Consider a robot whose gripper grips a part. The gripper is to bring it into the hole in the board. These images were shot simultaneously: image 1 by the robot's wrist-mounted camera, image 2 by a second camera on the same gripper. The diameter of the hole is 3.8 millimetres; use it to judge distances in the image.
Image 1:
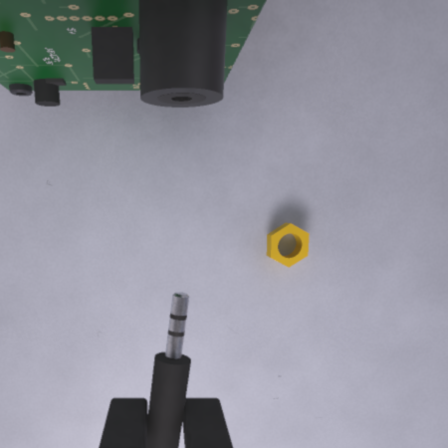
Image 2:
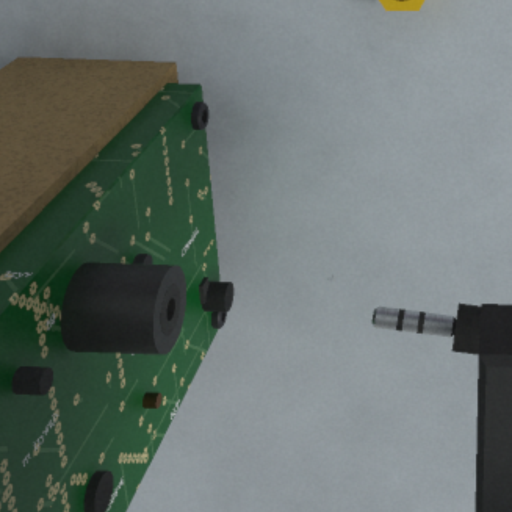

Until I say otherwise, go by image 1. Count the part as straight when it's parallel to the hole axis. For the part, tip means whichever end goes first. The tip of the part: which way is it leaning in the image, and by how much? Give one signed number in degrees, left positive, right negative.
-6.5°
